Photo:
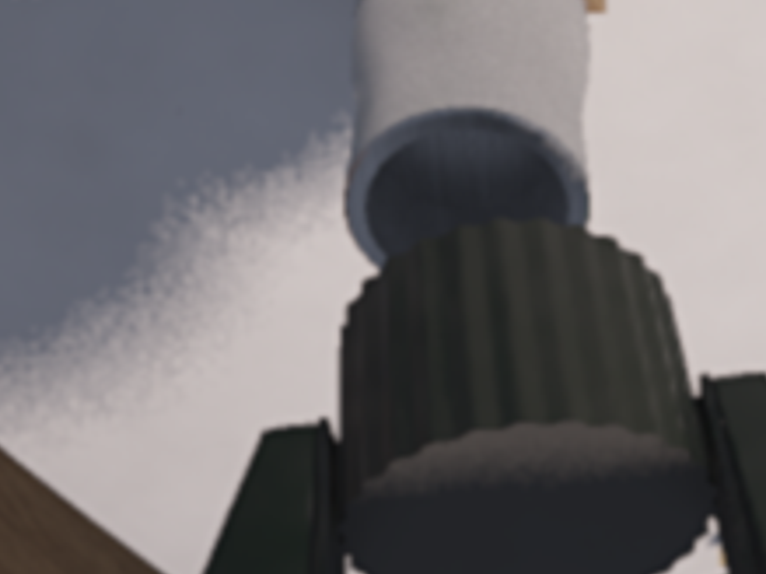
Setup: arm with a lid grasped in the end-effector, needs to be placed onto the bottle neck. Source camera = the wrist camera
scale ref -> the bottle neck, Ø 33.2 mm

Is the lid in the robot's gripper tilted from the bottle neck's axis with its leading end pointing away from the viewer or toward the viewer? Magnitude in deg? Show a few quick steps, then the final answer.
If it were straight, the lid would be seen about 45° from end-on
It's seen about 50° from end-on
Its tail end leans 50 - 45 = 5° away from the viewer, so its leading end points toward the viewer
Answer: 5° toward
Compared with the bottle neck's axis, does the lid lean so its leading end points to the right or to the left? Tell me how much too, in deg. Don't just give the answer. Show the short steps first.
Leading end at (507, 339)
20 mm back along its center line: (524, 486)
If it were straight, that would be at (509, 478)
The difference has a component of 15.3 px to the right
At about 9.78 px/mm, that's 15.3 / 9.78 = 1.6 mm
Its tail end leans asin(1.6 / 20) = 5° that way, so its leading end points to the left
Answer: 5° left
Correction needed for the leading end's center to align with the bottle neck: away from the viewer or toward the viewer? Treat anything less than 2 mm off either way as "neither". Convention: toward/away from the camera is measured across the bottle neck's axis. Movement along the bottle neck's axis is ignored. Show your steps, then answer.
Leading end at (507, 339), bottle neck at (466, 213)
Gap along the axis ≈ 26.8 mm
Pushed straight on, it lands at (505, 192)
Its miss has a component of 20.4 px toward the viewer
Scale that way ≈ 5.94 px/mm
Offset = 20.4 / 5.94 = 3.4 mm
Answer: away
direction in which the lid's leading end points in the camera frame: [-0.09, -0.68, 0.73]
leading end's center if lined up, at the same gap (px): (463, 359)
